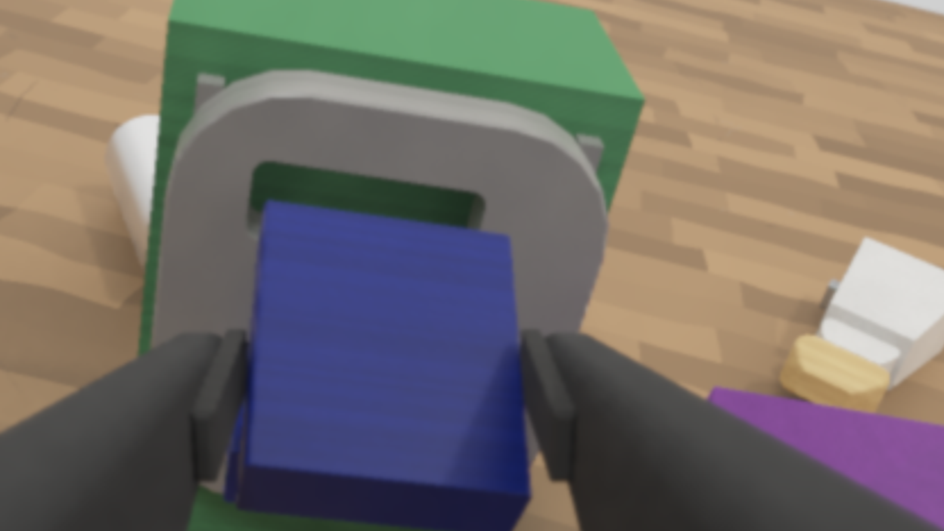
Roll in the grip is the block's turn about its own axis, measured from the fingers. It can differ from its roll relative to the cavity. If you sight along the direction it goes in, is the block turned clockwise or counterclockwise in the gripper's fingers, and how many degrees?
Clockwise, 11 degrees

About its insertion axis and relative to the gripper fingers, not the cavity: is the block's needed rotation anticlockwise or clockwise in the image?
anticlockwise

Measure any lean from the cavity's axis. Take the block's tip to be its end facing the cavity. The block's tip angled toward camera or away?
toward

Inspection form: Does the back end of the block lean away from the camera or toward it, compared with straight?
The back end leans 18° away from the camera.

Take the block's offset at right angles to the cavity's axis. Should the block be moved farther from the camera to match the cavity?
Yes

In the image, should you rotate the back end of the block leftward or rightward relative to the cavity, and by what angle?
Rightward, 4°

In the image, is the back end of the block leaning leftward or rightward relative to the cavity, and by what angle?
Leftward, 4°

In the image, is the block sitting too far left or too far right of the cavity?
Right

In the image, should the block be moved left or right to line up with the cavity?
Left

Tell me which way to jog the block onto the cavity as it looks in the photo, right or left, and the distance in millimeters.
Left, 1.6 millimeters
